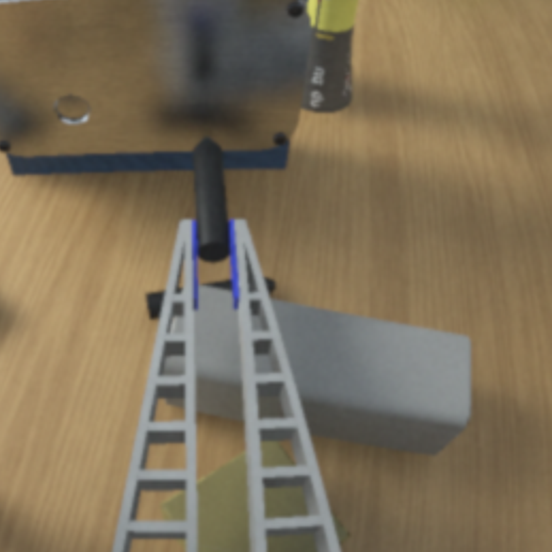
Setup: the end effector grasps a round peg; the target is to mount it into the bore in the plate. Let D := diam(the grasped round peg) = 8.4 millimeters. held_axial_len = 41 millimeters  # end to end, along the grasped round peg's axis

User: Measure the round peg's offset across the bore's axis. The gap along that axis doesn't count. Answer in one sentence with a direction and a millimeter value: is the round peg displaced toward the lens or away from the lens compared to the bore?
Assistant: It is displaced 5 mm toward the lens.

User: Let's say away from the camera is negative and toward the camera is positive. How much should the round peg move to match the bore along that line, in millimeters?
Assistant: -5 mm

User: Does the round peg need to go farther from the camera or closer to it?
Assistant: Farther from the camera, by 5 mm.

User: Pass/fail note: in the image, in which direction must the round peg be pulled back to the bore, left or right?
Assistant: Left

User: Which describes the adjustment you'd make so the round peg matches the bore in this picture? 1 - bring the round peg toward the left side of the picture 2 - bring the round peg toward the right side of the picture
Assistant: 1

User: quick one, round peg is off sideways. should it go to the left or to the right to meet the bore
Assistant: to the left
